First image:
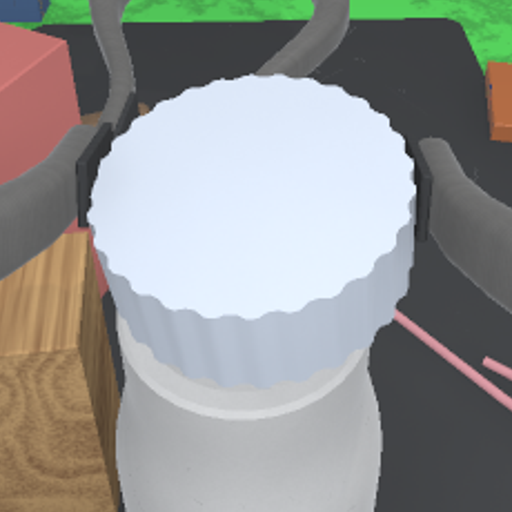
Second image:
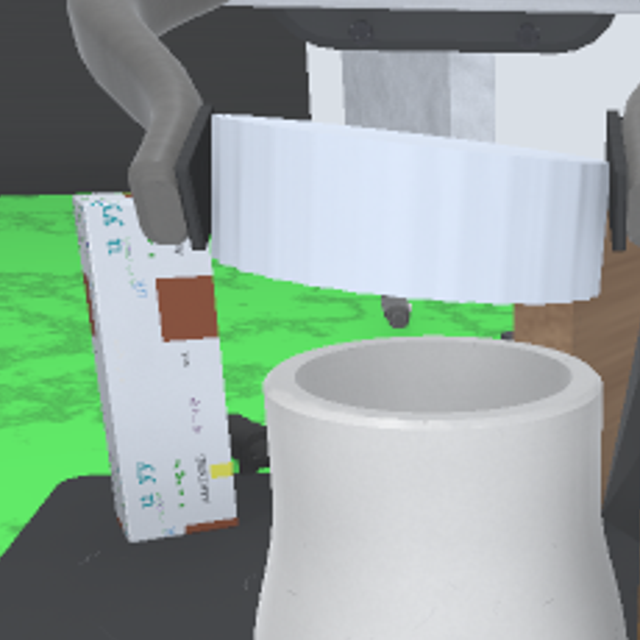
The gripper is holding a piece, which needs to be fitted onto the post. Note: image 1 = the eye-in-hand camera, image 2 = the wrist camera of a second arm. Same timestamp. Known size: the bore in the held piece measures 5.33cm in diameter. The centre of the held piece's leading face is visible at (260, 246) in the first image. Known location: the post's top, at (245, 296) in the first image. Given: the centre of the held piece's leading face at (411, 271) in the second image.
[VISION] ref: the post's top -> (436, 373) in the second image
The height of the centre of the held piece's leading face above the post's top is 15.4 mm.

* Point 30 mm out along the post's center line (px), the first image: (241, 186)
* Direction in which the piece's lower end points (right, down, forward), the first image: [0.09, 0.78, 0.61]
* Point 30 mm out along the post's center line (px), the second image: (429, 172)
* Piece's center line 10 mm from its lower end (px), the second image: (414, 203)
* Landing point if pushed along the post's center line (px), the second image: (415, 371)
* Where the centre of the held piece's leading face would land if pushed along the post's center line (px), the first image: (261, 300)

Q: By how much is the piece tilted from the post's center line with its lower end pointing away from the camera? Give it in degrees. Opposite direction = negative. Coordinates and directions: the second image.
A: -4

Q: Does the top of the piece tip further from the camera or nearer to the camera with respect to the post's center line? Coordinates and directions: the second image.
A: Further

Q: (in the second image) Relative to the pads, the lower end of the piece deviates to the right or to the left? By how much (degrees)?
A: 6° left

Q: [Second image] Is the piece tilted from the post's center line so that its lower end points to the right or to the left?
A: Left

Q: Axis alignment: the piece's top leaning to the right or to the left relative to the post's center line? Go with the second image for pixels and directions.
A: Right

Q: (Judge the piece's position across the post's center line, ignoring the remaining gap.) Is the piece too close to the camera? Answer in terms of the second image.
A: No.

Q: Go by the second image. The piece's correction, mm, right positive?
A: 3.2 mm

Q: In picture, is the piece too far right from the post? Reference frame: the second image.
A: No

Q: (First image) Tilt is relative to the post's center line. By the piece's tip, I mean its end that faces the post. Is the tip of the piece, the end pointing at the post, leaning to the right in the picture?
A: Yes

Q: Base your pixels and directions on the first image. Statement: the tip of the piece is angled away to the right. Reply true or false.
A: true
